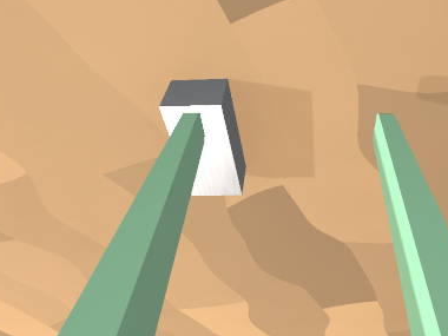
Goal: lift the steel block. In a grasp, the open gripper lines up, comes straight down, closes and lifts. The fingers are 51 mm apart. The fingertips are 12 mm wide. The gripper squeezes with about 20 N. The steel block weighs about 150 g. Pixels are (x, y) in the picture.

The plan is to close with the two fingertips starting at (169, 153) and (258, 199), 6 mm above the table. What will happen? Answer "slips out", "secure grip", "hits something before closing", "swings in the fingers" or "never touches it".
slips out
